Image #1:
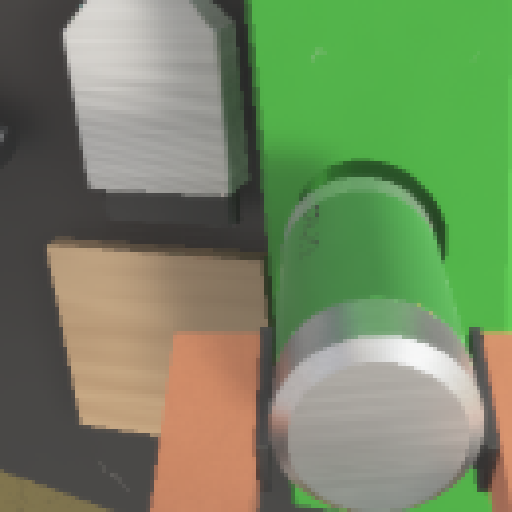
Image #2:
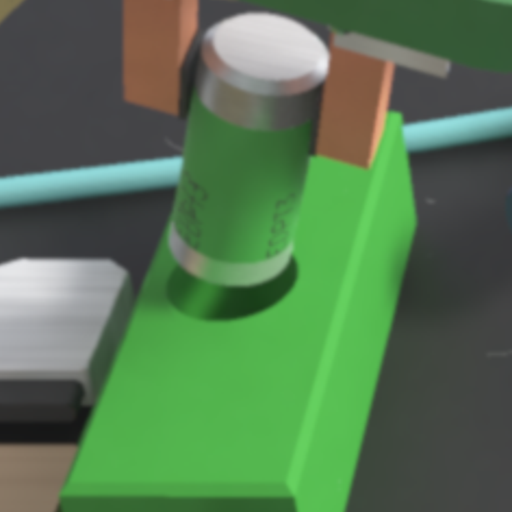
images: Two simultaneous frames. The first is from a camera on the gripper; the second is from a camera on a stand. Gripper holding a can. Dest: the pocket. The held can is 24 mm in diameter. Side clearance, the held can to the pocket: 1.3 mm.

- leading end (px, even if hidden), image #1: [358, 243]
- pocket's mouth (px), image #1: [368, 236]
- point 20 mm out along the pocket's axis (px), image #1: [334, 287]
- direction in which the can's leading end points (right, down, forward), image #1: [0.00, -0.44, 0.90]
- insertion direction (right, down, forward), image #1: [0.30, -0.41, 0.86]
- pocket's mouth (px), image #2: [232, 279]
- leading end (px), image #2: [229, 251]
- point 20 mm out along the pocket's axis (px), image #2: [216, 200]
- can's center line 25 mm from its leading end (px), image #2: [246, 157]
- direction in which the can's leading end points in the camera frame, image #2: [-0.28, 0.77, 0.57]
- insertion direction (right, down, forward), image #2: [0.02, 0.83, 0.56]
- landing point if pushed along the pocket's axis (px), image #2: [233, 275]
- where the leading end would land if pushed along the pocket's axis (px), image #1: [367, 229]
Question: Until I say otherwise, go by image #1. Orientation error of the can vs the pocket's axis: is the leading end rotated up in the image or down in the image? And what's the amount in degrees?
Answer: 0°
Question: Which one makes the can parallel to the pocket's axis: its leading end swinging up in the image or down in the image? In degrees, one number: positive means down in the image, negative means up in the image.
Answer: 0
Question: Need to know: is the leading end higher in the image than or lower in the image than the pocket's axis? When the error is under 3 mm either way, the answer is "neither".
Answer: neither
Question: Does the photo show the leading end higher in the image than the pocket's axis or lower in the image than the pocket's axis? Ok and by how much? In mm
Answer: 1.3 mm higher
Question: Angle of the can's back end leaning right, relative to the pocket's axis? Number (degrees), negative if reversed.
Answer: 17
